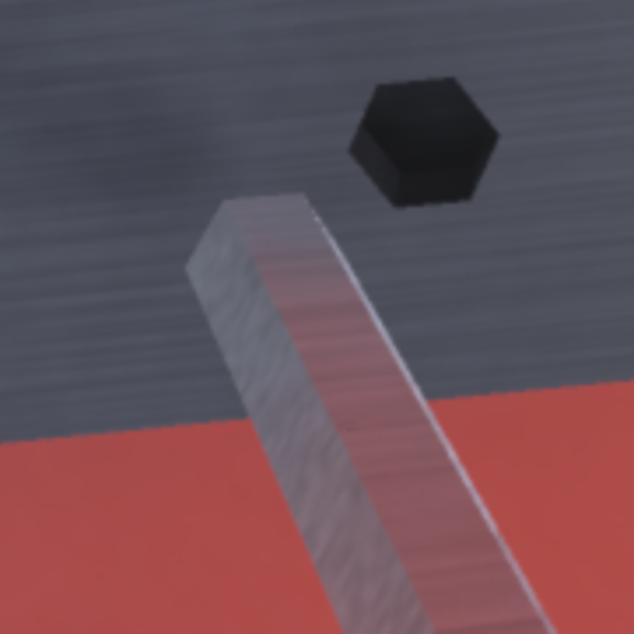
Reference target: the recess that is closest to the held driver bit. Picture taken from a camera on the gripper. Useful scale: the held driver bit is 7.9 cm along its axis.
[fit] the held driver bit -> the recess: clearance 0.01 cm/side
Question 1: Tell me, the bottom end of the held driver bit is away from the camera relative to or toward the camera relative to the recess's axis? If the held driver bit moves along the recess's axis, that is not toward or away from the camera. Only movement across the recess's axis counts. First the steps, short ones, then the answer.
Tip at x=262, y=257, recess at x=424, y=143
Gap along the axis ≈ 10.3 mm
Pushed straight in, it lands at x=282, y=190
Its miss has a component of 78.8 px away from the camera
Scale that way ≈ 15.5 px/mm
Offset = 78.8 / 15.5 = 5.1 mm
Answer: Away
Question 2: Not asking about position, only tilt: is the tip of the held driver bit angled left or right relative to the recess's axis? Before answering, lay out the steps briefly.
Tip at x=262, y=257
30 mm back along its center line: x=371, y=475
If it were straight, that would be at x=189, y=499
The difference has a component of 170.2 px right
At about 20.75 px/mm, that's 170.2 / 20.75 = 8.2 mm
Its tail end leans asin(8.2 / 30) = 16° that way, so its tip points left
Answer: Left
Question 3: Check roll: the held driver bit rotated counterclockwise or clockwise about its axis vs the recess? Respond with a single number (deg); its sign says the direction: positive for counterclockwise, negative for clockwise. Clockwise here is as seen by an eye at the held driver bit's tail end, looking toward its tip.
-7
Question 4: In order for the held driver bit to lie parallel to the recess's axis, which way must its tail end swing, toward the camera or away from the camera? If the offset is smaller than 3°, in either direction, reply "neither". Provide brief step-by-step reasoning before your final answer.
Tip at x=262, y=257
30 mm back along its center line: x=371, y=475
If it were straight, that would be at x=189, y=499
The difference has a component of 51.5 px toward the camera
At about 18.65 px/mm, that's 51.5 / 18.65 = 2.8 mm
Its tail end leans asin(2.8 / 30) = 5° that way, so its tip points away from the camera
Answer: Away
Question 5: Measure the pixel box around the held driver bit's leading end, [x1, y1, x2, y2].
[198, 200, 325, 314]
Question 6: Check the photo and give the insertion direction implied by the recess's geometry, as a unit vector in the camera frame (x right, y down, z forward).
[-0.03, -0.30, 0.95]
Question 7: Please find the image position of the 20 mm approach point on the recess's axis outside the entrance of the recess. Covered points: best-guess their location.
x=398, y=274
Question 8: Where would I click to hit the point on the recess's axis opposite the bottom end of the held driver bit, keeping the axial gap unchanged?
x=411, y=207
